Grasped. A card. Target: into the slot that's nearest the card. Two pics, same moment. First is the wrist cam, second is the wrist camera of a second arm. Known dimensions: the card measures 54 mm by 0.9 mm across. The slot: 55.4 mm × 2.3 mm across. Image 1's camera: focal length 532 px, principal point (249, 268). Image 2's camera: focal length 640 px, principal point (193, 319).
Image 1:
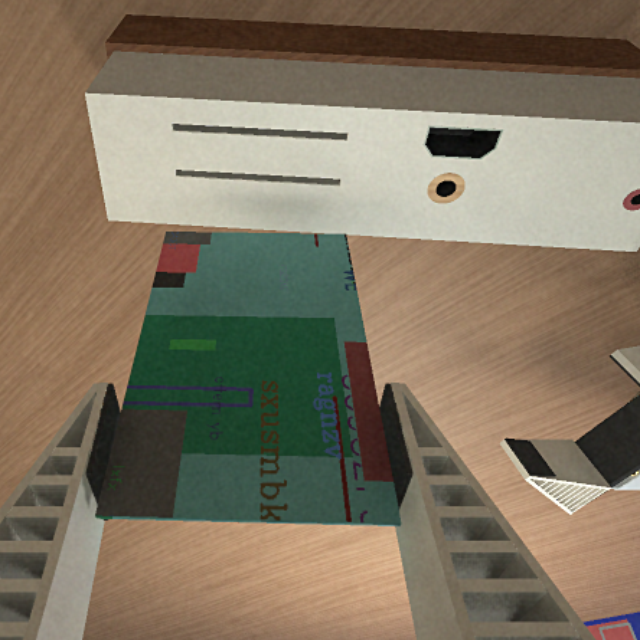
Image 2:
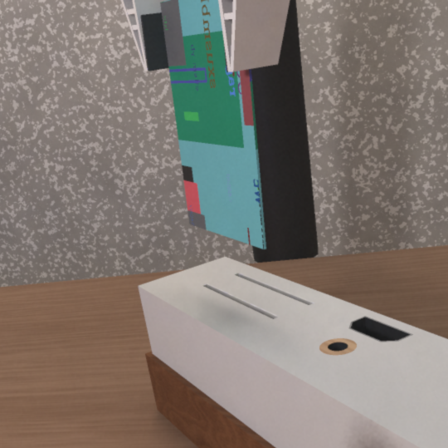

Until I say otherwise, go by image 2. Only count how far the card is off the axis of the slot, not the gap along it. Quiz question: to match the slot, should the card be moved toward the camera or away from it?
Away from it

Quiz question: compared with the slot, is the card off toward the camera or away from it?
Toward it

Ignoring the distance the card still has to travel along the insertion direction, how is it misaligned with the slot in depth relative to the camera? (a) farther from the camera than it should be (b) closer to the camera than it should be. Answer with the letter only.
b

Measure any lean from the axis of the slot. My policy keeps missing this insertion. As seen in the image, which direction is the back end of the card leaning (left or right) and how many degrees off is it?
Right, 2 degrees

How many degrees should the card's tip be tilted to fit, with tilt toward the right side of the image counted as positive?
2°

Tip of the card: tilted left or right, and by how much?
Left by 2°

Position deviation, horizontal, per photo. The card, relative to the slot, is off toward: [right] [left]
Left

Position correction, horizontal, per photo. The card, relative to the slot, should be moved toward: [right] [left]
Right

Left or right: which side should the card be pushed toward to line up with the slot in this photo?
right
